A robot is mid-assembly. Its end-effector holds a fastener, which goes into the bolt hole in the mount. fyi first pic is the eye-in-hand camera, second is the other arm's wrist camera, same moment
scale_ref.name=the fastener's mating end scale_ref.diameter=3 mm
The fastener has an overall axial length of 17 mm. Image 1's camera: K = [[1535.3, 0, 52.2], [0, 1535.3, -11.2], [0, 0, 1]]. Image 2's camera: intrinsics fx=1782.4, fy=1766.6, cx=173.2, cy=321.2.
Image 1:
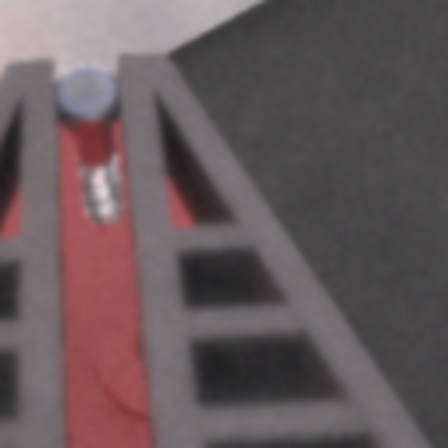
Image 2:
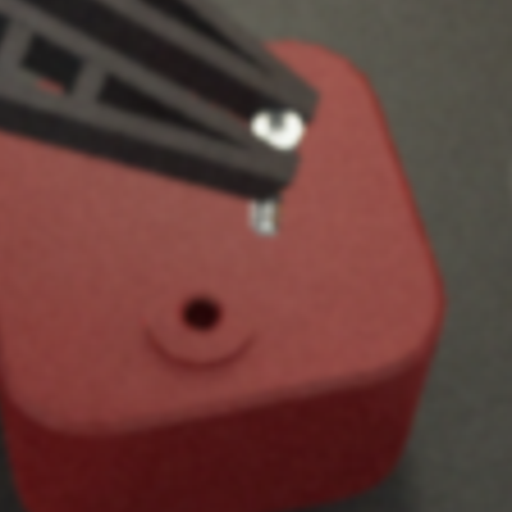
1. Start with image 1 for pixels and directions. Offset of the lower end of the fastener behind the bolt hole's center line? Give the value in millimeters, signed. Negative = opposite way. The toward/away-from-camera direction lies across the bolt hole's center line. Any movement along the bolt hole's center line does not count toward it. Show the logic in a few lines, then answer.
Image 1: lower end at x=105, y=209, bolt hole at x=167, y=345
Image 2: lower end at x=265, y=225, bolt hole at x=200, y=312
Let g be the gap along the axis, d the offset away from image 1's camera, and s the offset to the right in image 1
s ≈ -4.7 mm
In image 1 it looks 10.2 mm out along the axis: 0.41 g + 0.91 d + 0.04 s = 10.2
In image 2 it looks 9.5 mm out along the axis: 0.49 g - 0.24 d - 0.84 s = 9.5
Solving: g = 13.9 mm, d = 5.2 mm
Answer: 5.2
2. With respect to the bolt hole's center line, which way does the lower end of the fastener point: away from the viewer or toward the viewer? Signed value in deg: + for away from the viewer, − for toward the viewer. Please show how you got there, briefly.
Lower end at x=105, y=209
10 mm back along its center line: x=94, y=141
If it were straight, that would be at x=101, y=141
The difference has a component of 0.2 px toward the viewer
At about 11.71 px/mm, that's 0.2 / 11.71 = 0.0 mm
Its tail end leans asin(0.0 / 10) = 0° that way
Answer: 0
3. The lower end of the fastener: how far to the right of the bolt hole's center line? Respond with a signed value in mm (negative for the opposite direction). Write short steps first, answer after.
Lower end at x=105, y=209, bolt hole at x=167, y=345
Gap along the axis ≈ 13.9 mm
Pushed straight in, it lands at x=109, y=290
Its miss has a component of 56.5 px to the left
Scale that way ≈ 11.91 px/mm
Offset = 56.5 / 11.91 = 4.7 mm
Answer: -4.7
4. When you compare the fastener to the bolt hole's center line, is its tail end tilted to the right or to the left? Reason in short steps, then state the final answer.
Lower end at x=105, y=209
10 mm back along its center line: x=94, y=141
If it were straight, that would be at x=101, y=141
The difference has a component of 6.9 px to the left
At about 13.72 px/mm, that's 6.9 / 13.72 = 0.5 mm
Its tail end leans asin(0.5 / 10) = 3° that way, so its lower end points to the right
Answer: left
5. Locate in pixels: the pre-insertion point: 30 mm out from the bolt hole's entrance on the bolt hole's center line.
x=169, y=156
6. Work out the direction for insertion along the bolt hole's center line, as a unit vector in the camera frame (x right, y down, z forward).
[0.05, 0.61, 0.79]
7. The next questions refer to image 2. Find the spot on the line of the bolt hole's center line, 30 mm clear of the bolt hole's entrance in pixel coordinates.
x=209, y=161
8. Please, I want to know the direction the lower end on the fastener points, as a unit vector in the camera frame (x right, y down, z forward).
[-0.03, 0.53, 0.85]
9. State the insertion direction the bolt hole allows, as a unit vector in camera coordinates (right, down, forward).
[-0.01, 0.48, 0.87]
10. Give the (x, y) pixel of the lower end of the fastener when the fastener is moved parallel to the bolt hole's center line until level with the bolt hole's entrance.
x=257, y=291
